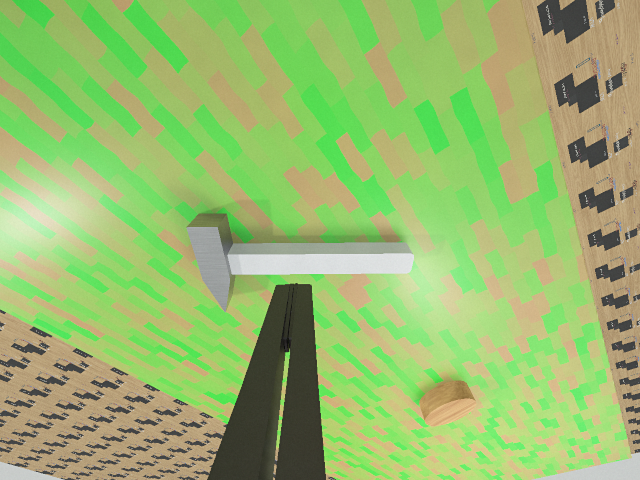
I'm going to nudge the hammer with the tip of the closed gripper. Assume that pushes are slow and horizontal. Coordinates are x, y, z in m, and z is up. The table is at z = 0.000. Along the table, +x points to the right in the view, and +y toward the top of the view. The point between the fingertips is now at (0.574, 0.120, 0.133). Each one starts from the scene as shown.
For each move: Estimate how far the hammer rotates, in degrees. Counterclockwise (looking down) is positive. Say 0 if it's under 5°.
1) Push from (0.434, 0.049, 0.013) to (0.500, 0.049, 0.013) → 0
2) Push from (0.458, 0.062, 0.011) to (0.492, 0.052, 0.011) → 0
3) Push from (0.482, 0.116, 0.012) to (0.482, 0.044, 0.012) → 18
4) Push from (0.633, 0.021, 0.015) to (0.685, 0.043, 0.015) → 0
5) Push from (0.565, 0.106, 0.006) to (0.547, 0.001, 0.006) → -49
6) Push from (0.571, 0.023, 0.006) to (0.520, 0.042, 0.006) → 14
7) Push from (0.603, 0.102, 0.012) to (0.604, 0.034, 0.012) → -15
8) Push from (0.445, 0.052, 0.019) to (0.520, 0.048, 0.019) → 0
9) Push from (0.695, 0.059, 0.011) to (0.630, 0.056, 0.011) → 0
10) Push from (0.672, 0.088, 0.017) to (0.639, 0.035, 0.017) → -11
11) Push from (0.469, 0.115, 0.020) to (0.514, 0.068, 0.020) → -18
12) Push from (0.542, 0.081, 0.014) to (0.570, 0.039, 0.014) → -17
